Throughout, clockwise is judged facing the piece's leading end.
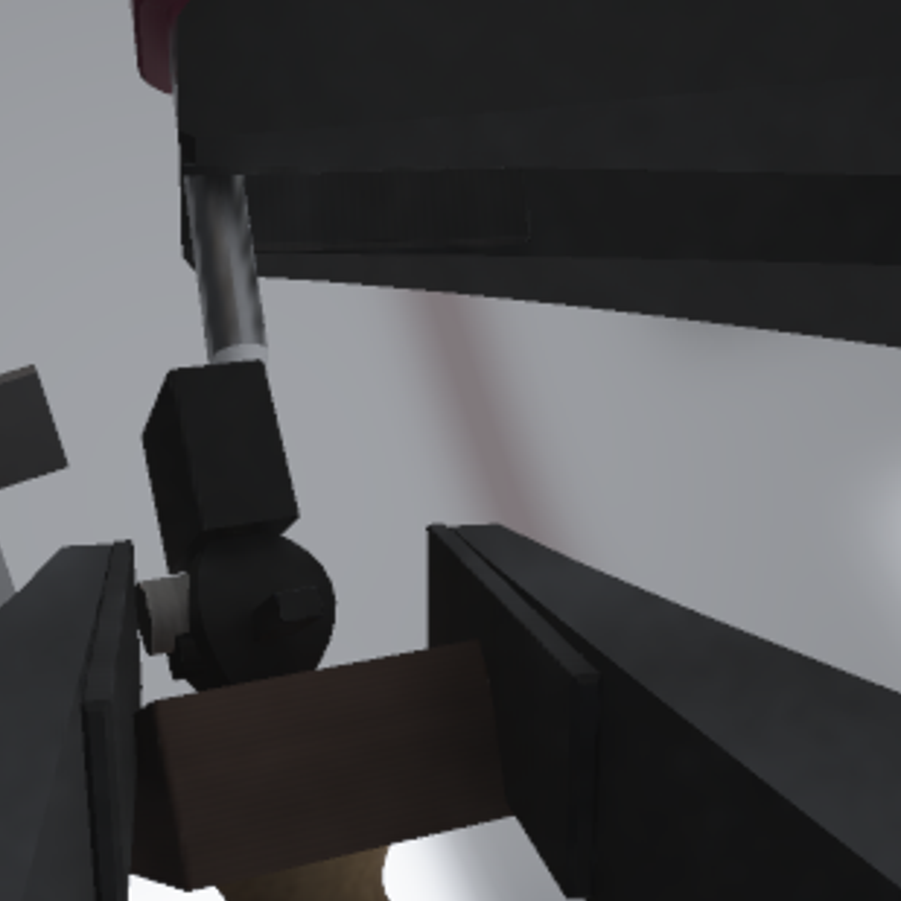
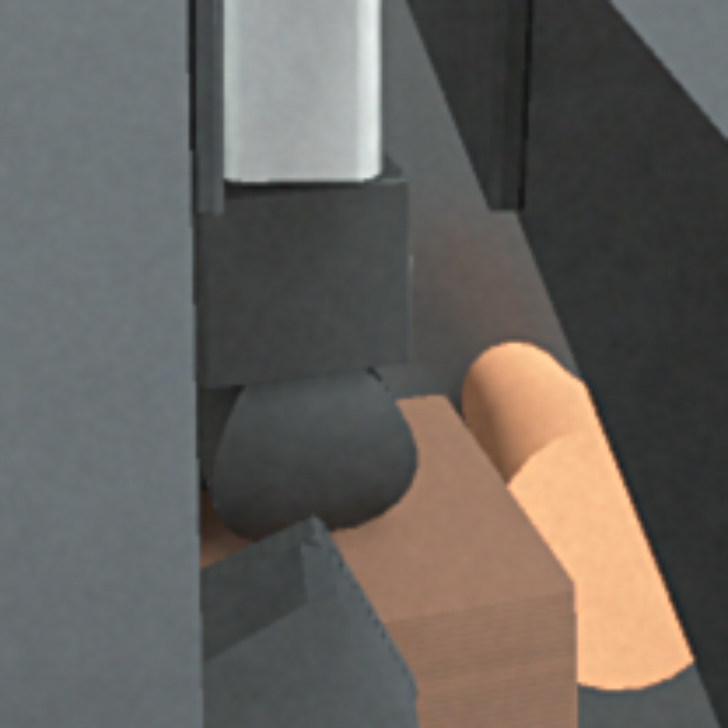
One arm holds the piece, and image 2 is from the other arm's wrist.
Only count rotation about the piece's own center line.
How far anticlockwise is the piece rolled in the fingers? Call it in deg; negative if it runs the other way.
11
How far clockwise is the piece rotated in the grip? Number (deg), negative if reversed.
-11
